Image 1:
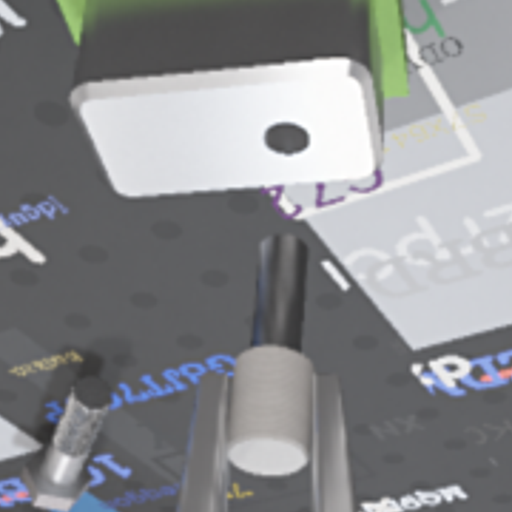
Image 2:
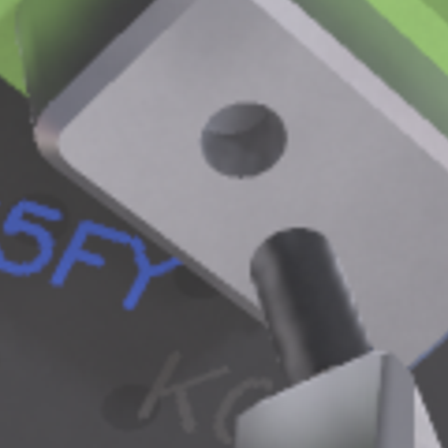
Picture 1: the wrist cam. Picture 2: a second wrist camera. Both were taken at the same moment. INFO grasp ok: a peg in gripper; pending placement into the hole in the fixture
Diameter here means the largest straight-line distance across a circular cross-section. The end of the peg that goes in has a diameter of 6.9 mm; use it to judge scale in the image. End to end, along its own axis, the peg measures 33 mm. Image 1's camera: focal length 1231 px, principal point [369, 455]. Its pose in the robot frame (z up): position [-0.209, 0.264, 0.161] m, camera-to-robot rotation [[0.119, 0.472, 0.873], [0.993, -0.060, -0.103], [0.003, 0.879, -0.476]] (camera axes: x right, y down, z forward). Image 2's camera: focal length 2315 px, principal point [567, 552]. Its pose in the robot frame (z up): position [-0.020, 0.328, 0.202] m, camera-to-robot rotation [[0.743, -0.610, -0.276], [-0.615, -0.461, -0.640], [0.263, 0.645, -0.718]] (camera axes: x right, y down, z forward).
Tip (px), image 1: [284, 249]

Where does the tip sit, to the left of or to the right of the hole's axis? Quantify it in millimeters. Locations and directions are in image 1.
0.2 mm right

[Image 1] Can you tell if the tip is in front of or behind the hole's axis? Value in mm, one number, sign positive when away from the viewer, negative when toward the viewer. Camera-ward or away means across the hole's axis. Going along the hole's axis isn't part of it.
0.9

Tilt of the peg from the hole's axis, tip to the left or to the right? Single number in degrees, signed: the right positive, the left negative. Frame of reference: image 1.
2

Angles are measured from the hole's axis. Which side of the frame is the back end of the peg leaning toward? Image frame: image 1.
Left

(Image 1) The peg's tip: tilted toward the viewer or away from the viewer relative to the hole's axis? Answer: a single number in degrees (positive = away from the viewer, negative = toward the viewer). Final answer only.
-1
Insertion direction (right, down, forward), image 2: [-0.26, -0.64, 0.72]
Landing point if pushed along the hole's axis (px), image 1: [288, 143]
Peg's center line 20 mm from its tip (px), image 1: [274, 369]
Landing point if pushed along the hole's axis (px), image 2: [251, 133]
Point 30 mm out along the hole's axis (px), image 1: [280, 304]
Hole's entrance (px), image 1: [287, 138]
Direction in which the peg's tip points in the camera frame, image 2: [-0.29, -0.66, 0.69]
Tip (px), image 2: [293, 264]
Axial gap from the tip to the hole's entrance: 19.9 mm
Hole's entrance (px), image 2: [244, 140]
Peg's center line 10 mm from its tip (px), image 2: [320, 341]
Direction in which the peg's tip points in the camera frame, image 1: [0.03, -0.88, 0.47]
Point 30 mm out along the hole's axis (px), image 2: [309, 347]

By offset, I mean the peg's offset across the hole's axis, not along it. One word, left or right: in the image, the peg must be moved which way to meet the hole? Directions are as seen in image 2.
left

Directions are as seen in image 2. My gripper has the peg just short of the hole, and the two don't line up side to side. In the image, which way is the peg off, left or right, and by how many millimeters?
Right, 0.8 mm

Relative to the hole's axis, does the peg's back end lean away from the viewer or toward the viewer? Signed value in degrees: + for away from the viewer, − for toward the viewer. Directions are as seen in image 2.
2

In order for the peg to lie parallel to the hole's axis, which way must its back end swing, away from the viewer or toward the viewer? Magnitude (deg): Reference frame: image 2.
2 degrees toward
